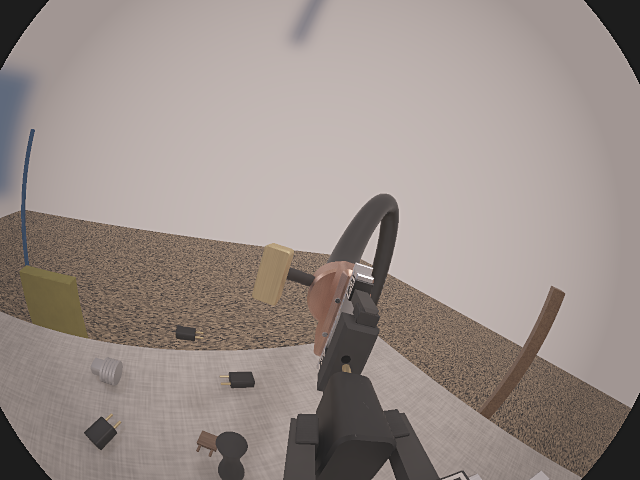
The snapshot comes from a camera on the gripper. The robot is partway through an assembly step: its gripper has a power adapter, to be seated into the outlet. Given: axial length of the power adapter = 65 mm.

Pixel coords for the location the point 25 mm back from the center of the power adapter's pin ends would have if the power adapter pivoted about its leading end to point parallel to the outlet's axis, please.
(344, 408)
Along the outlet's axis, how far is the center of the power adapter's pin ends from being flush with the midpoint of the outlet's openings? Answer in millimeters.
6.3 mm
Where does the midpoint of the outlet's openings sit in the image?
(340, 372)
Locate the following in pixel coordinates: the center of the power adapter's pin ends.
(340, 380)
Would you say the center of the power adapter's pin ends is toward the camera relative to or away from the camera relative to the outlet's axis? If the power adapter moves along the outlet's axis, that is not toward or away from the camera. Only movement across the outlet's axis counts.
Away
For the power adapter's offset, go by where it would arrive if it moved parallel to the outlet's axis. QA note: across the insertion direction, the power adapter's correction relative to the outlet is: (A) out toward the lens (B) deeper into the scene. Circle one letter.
A
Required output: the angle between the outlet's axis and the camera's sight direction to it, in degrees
34
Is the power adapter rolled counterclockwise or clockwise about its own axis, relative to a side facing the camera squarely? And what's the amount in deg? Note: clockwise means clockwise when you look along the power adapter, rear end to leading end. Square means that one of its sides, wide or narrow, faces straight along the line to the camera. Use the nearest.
26° clockwise
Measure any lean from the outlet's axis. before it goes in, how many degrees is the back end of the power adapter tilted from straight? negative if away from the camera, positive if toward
+5°
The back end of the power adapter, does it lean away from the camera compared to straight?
No
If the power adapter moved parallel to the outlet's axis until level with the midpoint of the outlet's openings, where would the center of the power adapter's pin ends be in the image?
(339, 374)
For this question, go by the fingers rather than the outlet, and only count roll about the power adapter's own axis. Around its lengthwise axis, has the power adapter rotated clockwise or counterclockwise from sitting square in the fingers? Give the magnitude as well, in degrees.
15° clockwise
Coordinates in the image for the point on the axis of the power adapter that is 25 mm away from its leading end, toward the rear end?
(344, 405)
